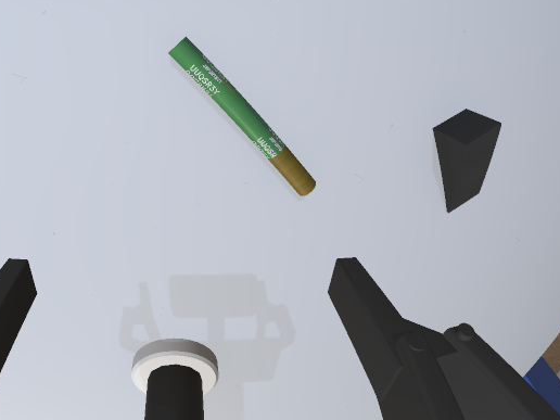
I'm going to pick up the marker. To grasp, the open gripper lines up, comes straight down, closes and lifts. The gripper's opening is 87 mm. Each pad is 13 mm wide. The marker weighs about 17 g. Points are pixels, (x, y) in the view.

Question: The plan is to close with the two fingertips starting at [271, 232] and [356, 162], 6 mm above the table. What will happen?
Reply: The fingers miss it, and close on air.
